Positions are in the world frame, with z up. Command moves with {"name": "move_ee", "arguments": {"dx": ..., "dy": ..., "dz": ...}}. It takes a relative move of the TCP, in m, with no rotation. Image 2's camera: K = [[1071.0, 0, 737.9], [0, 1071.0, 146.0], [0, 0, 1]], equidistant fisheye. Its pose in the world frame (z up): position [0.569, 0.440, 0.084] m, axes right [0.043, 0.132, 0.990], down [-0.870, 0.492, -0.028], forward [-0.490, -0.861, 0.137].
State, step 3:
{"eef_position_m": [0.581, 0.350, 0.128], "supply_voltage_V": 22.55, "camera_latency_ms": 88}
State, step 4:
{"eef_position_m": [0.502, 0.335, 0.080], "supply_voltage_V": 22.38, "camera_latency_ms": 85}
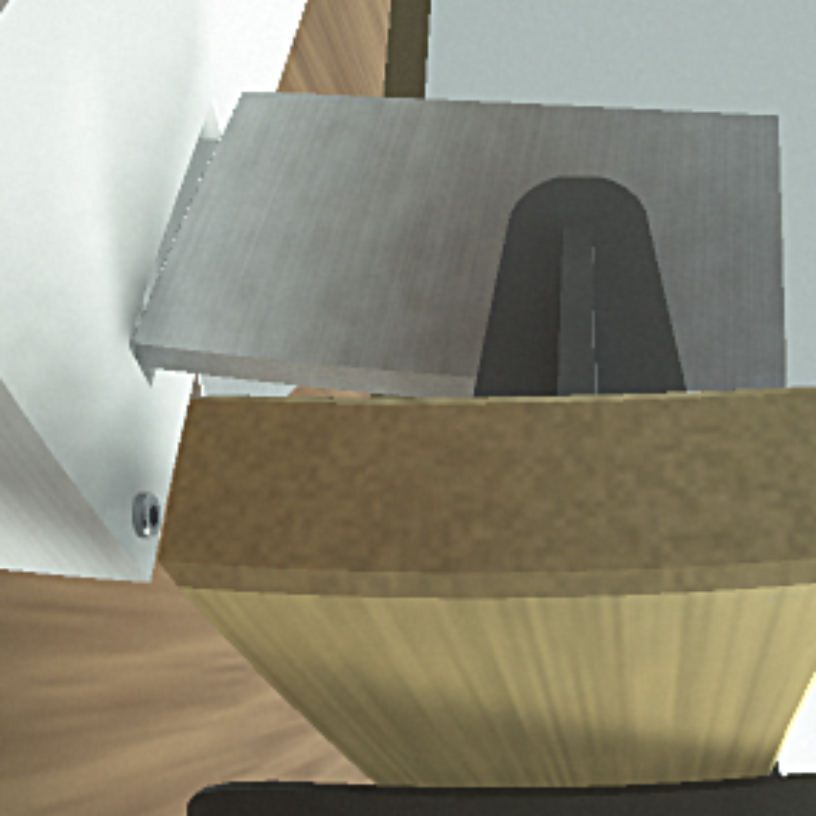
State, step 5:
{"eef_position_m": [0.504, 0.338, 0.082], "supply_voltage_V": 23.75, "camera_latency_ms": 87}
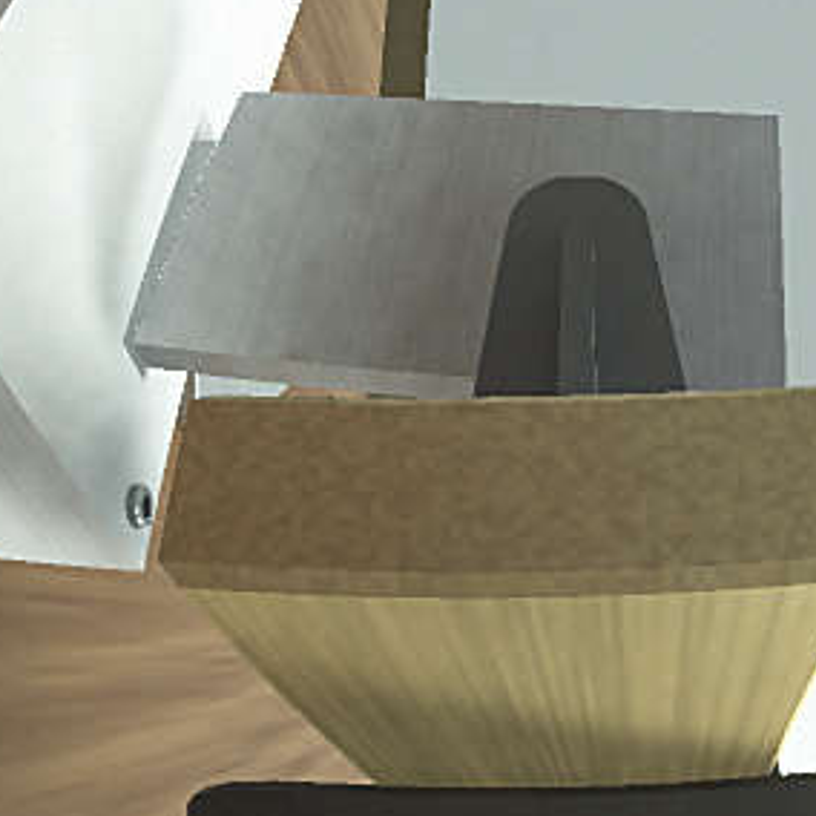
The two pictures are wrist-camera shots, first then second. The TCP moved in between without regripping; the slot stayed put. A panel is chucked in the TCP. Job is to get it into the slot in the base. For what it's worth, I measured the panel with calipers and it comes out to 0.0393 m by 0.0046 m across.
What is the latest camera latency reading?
87 ms
